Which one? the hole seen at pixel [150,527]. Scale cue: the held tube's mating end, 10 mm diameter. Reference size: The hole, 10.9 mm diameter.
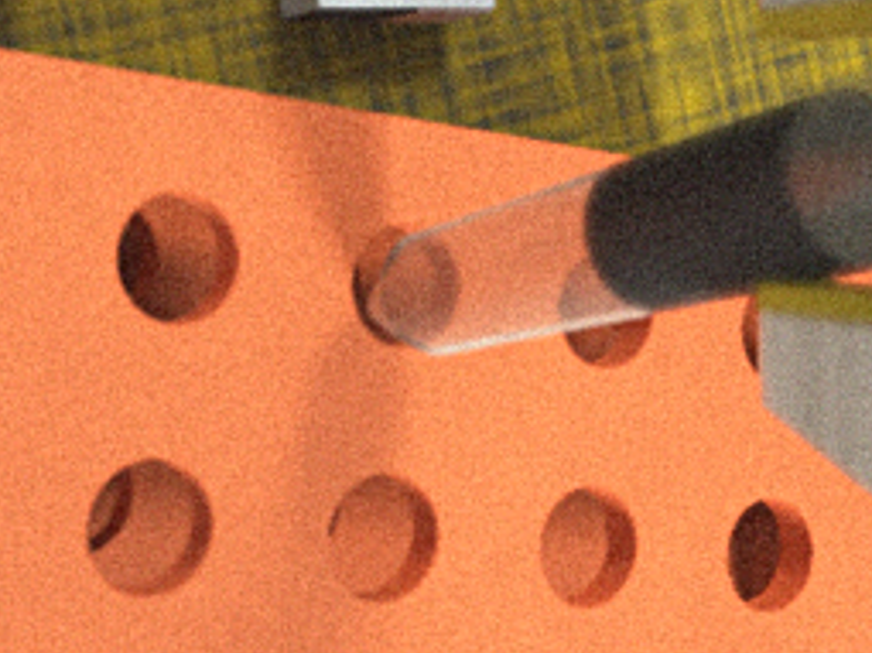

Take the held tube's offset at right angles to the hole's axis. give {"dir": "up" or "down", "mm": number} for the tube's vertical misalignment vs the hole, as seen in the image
{"dir": "up", "mm": 21.6}
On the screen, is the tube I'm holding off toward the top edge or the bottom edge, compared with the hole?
top
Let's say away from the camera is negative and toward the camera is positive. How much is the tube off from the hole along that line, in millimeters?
-16.5 mm
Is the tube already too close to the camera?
No
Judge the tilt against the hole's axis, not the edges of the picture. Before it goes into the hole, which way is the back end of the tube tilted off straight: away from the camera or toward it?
The back end is tilted 4° toward the camera.
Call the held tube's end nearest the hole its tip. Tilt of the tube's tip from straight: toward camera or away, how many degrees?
Away, 4°
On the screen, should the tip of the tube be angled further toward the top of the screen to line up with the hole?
Yes
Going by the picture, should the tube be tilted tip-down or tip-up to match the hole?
tip-up
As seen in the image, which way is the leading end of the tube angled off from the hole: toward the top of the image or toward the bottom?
bottom
